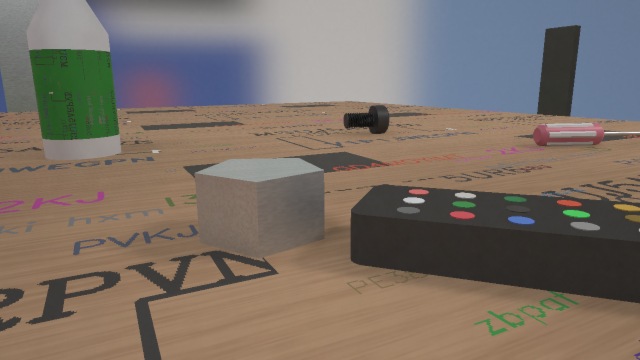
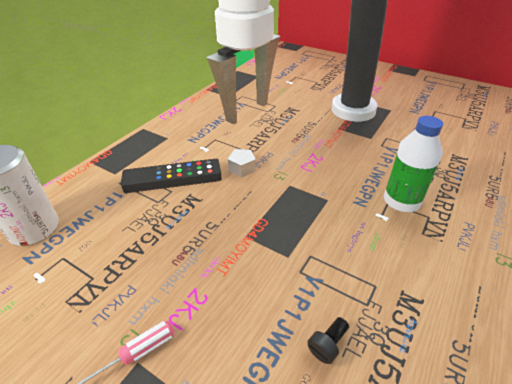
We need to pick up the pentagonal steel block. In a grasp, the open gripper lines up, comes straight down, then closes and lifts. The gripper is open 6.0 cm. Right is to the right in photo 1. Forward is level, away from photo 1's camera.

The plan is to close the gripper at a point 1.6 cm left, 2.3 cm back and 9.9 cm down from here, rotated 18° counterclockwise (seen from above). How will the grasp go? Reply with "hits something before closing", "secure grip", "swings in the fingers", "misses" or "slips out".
hits something before closing
